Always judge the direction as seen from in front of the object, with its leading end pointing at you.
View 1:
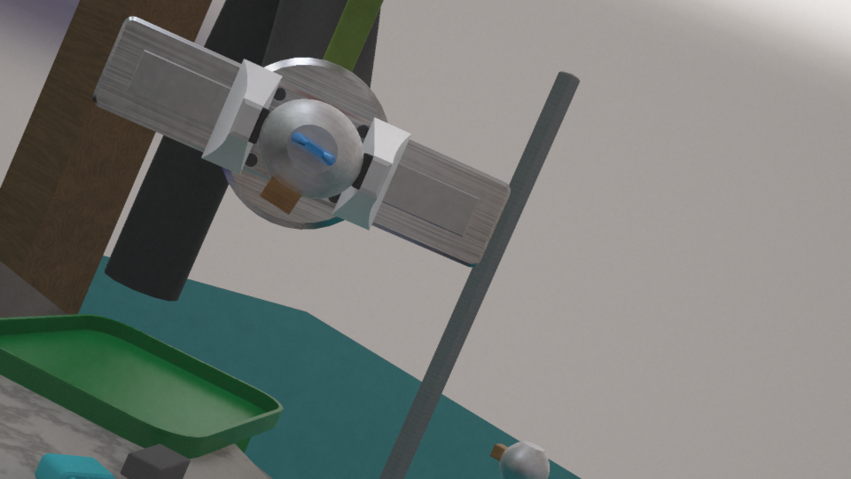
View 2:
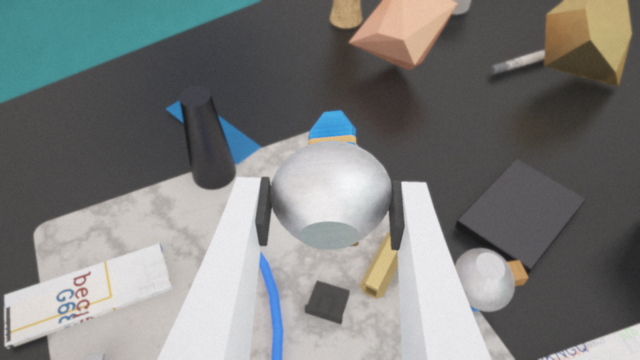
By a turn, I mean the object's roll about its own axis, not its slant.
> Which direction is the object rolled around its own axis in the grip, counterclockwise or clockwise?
clockwise
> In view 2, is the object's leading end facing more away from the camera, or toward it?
away
